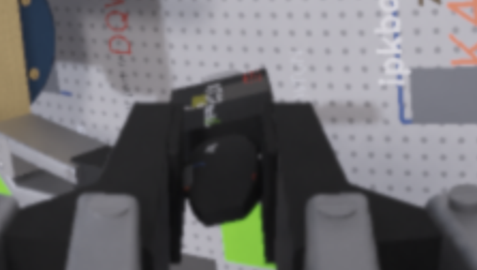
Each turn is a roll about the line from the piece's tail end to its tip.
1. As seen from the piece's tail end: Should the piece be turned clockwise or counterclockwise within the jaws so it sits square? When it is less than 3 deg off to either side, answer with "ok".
Clockwise

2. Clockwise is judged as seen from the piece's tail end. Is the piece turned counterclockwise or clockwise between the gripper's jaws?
Counterclockwise
